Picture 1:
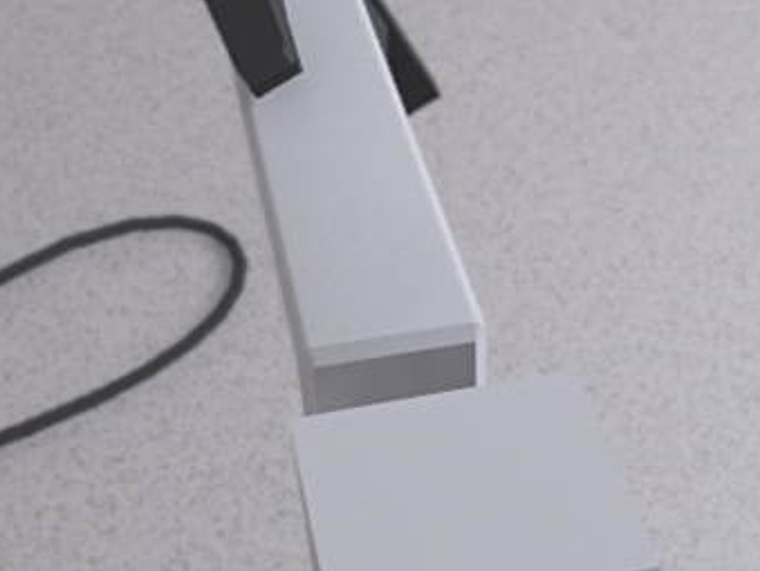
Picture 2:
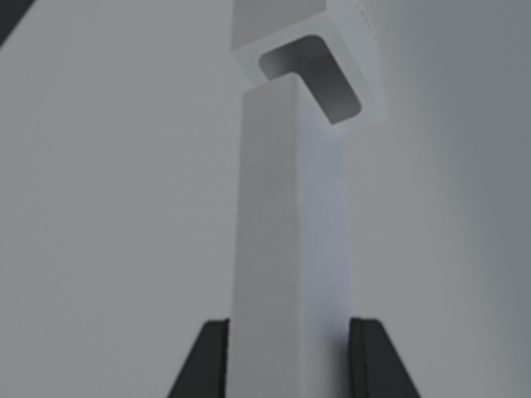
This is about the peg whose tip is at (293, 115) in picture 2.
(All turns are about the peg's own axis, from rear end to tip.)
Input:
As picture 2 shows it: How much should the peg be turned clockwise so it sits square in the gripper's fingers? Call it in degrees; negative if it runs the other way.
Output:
+27
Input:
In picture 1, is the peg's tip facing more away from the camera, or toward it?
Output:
toward
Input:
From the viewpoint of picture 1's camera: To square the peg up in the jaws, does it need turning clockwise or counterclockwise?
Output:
counterclockwise
